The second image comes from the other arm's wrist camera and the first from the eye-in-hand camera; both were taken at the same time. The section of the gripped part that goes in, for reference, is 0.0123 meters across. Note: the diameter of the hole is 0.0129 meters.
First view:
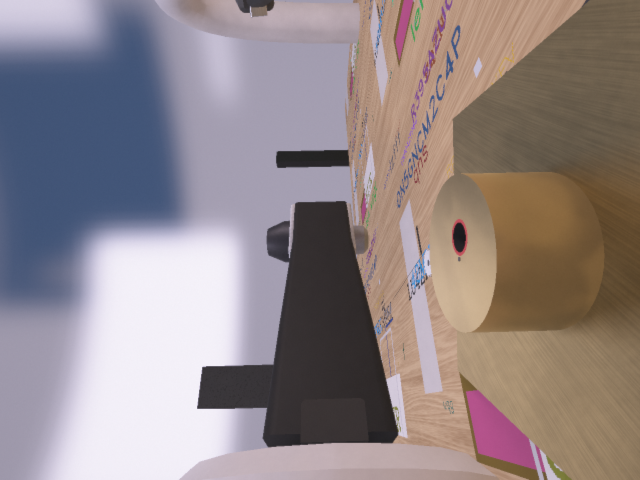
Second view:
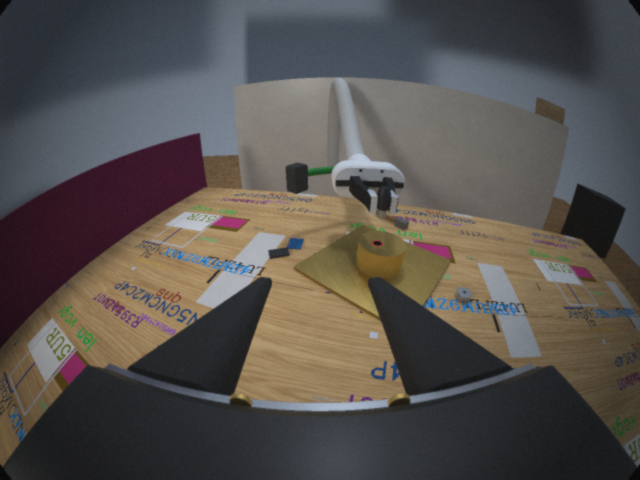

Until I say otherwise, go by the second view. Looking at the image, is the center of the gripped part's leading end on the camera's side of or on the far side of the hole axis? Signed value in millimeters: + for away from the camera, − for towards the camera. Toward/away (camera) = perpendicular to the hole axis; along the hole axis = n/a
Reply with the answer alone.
-0.1
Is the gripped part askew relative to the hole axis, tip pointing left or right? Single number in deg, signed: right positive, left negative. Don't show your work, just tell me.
-0.1
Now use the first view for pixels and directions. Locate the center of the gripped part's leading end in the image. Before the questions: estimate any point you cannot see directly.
(367,239)
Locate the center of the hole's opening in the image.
(459,237)
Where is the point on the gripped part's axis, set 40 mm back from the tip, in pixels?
(273,241)
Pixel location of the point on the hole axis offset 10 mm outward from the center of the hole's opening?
(435,237)
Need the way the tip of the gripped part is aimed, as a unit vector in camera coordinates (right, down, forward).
[1.00, -0.03, 0.01]
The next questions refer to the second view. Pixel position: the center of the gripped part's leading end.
(381,217)
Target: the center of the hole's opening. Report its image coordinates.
(377,243)
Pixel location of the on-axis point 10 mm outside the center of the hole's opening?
(378,237)
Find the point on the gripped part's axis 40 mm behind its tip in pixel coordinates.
(384,188)
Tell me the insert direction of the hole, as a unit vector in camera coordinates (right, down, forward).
[-0.01, 0.86, 0.51]
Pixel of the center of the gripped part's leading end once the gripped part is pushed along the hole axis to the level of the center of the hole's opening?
(377,243)
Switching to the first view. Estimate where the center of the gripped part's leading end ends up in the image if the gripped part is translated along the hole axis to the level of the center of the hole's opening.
(459,237)
